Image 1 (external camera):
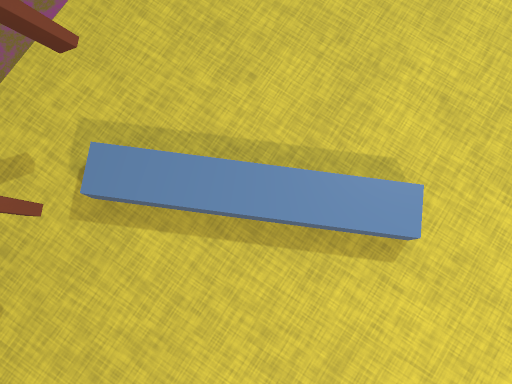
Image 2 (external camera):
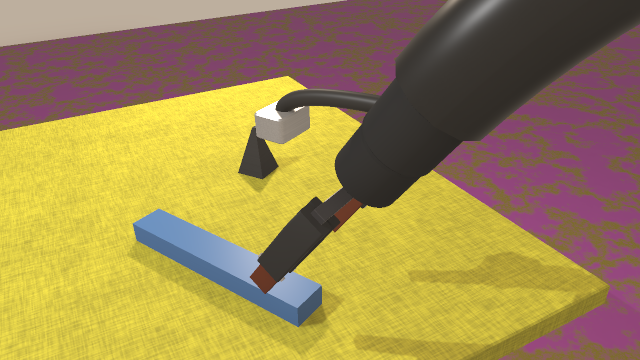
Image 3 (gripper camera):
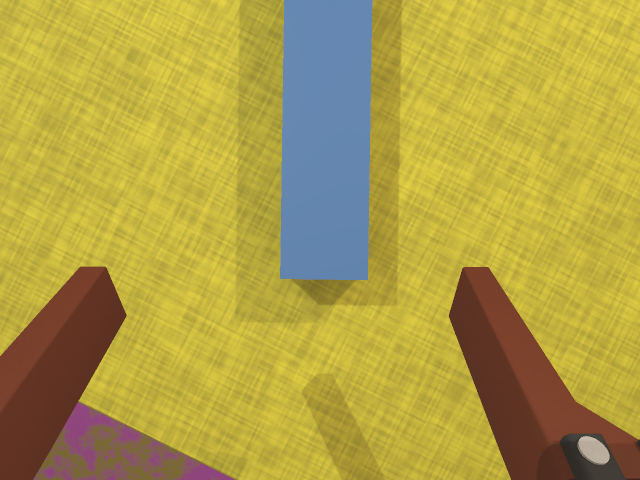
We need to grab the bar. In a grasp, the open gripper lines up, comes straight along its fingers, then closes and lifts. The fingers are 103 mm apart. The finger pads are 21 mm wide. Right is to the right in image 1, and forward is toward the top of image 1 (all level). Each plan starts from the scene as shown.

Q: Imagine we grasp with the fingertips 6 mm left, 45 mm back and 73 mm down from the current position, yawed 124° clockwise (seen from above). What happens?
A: It slips out of the fingers as they lift.

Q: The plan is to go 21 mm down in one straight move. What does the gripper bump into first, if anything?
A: Nothing

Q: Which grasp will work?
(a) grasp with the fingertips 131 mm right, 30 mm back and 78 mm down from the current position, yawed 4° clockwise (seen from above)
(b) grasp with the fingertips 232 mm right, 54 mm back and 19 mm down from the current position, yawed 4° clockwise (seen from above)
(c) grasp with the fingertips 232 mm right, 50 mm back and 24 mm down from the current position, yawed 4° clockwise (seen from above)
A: (a)

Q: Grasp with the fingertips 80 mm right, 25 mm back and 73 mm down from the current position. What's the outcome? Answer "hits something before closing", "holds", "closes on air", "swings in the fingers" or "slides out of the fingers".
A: holds

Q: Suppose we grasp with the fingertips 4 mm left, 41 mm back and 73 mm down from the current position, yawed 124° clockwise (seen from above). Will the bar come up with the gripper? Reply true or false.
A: false

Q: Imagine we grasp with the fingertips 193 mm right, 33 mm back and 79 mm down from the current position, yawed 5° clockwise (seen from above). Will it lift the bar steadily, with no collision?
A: Yes.

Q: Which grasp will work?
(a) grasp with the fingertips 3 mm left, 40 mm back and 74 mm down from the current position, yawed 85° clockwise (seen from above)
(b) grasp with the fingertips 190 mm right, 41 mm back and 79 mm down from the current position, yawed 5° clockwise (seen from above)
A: (b)

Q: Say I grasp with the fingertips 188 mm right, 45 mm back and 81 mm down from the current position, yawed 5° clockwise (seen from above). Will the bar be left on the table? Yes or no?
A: No

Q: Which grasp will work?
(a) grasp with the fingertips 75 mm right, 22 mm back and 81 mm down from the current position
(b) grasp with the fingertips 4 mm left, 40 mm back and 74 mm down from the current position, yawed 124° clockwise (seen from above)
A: (a)
